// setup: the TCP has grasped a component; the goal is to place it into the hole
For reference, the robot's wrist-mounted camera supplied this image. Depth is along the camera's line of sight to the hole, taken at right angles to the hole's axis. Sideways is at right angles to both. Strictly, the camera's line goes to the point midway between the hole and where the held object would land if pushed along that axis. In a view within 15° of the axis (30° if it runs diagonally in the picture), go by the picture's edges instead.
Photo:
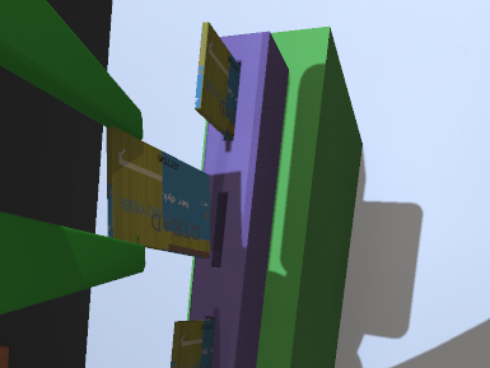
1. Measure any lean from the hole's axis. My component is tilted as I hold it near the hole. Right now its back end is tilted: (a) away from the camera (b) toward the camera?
a
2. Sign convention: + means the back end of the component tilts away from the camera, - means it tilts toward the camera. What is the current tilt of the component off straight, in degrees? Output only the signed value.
+9
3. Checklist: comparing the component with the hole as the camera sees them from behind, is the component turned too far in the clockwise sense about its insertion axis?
No
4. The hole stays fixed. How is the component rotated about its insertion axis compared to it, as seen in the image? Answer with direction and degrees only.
counterclockwise 7 degrees
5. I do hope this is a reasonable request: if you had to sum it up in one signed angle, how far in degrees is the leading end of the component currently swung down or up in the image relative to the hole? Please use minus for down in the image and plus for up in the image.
+3°
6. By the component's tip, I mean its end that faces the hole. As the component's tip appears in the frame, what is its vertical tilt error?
Tip tilted up
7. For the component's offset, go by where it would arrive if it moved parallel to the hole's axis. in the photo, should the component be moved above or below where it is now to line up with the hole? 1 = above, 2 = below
2
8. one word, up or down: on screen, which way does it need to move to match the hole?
down
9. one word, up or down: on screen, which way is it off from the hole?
up
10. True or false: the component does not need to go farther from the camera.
False
